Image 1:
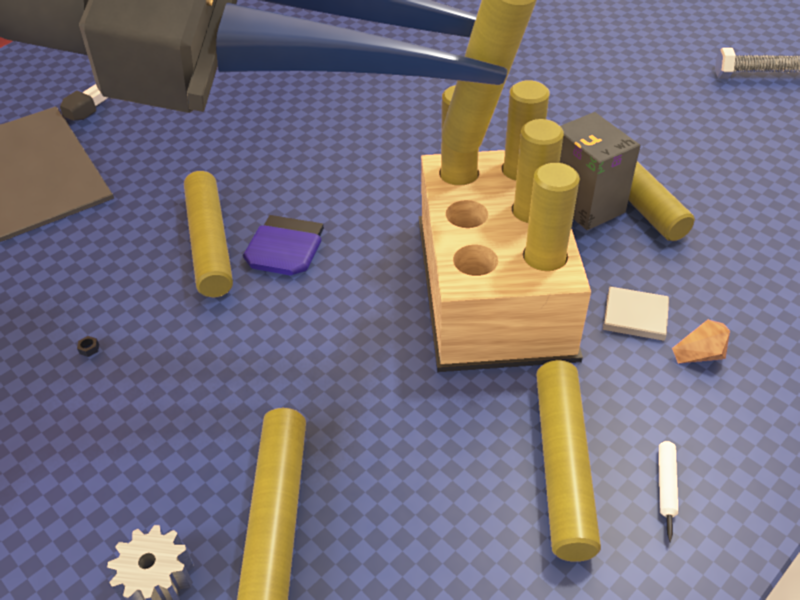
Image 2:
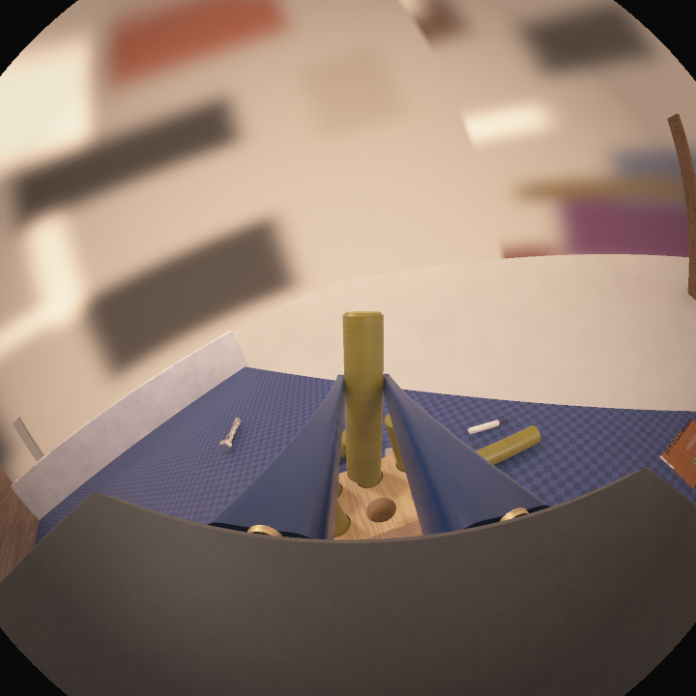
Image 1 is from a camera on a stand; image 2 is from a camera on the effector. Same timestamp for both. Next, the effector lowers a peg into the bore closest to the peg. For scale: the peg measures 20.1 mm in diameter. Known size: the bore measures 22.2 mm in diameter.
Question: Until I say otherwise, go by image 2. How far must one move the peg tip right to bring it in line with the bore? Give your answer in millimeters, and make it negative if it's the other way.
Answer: 1.4
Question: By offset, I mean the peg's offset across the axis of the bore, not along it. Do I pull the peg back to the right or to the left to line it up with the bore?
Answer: right
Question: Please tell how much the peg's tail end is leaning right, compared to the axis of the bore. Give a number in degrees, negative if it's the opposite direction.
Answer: 18
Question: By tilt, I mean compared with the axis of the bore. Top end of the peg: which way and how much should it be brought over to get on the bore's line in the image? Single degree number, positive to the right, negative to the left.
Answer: -18°
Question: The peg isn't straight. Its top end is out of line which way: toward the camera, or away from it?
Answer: away
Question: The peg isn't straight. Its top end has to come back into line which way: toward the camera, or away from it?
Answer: toward
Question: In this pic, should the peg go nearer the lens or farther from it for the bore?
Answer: Farther
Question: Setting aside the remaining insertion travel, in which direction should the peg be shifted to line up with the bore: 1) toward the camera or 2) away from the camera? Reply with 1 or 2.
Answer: 2
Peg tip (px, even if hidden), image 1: (461, 137)
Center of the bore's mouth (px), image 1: (466, 213)
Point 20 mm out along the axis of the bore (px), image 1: (468, 183)
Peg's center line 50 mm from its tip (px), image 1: (486, 65)
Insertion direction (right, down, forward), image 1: [0.03, 0.68, 0.73]
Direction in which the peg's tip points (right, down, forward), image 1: [-0.14, 0.43, 0.89]
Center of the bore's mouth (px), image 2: (381, 509)
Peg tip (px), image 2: (363, 475)
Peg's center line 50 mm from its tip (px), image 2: (363, 398)
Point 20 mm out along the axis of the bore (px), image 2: (374, 494)
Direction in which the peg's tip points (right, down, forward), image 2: [0.02, 0.98, 0.20]
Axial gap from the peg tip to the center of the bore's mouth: 47.1 mm
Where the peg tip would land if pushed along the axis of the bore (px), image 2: (381, 514)
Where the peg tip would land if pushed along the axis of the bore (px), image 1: (459, 212)
